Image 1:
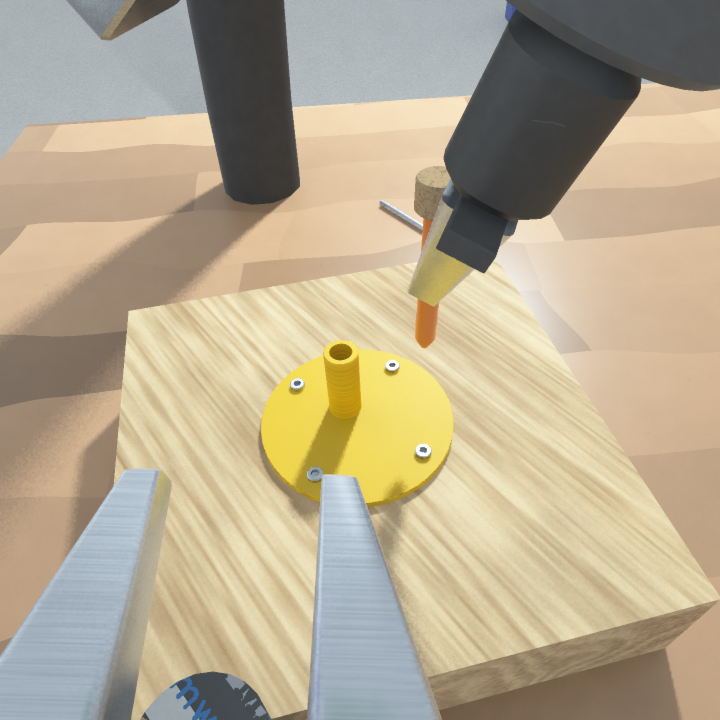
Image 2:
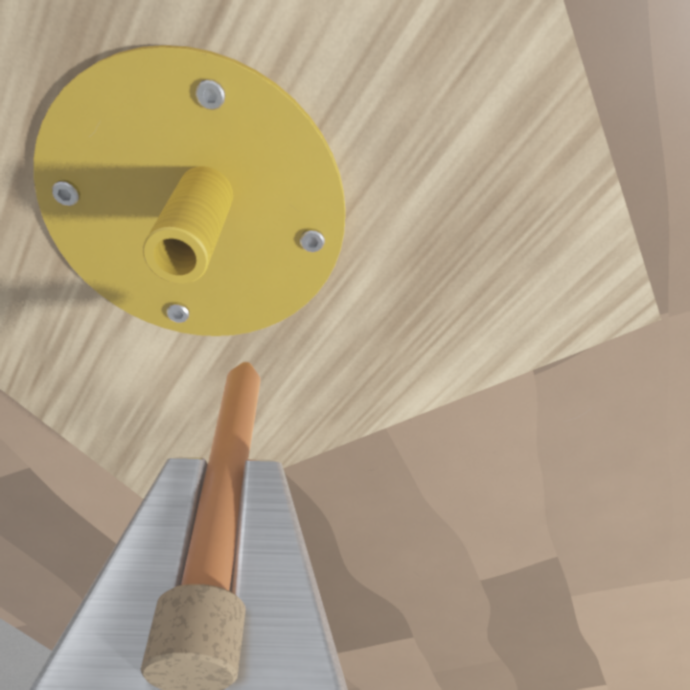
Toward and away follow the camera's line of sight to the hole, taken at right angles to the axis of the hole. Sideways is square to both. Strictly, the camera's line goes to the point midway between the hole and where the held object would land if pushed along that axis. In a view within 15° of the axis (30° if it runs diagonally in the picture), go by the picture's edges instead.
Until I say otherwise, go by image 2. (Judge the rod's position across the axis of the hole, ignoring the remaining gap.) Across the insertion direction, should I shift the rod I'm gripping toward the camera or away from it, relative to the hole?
I should shift it toward the camera.
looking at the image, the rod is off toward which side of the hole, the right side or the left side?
the right side
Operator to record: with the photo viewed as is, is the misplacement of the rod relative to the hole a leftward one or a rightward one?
Rightward
